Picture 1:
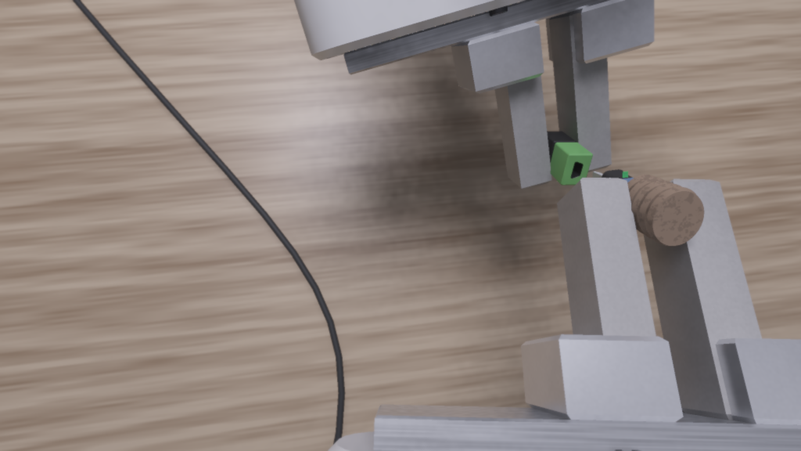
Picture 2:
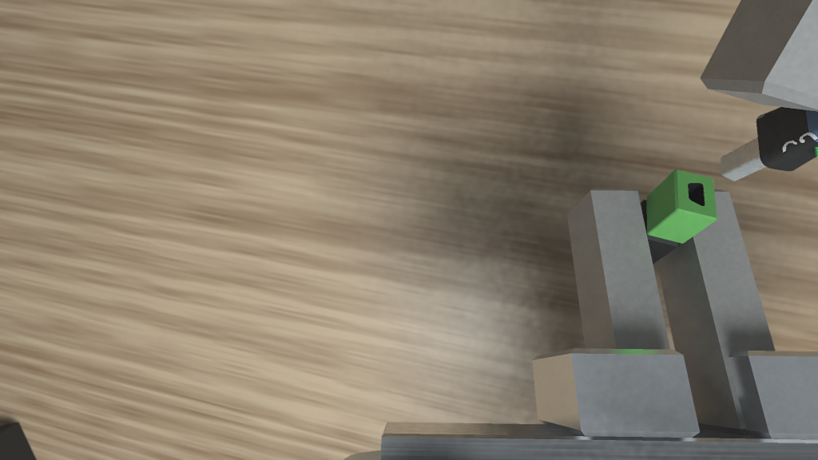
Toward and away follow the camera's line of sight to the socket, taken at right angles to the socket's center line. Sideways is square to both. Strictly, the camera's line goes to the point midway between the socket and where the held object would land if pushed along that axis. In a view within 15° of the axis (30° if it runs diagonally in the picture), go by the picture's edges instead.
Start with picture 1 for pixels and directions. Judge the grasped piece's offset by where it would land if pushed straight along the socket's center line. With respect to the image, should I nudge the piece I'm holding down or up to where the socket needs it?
down
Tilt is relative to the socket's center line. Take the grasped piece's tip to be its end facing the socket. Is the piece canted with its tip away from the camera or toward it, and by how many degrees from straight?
Tip away from the camera, 11°
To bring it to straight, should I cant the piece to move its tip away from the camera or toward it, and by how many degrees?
Tip toward the camera, 11°
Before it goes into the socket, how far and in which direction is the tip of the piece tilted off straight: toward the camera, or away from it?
11° away from the camera
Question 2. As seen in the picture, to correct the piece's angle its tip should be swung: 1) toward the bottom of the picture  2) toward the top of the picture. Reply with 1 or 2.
2
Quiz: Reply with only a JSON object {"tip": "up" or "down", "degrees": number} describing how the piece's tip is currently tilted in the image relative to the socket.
{"tip": "down", "degrees": 7}
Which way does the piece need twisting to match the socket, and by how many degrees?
Clockwise, 8°
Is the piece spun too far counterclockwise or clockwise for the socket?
Counterclockwise
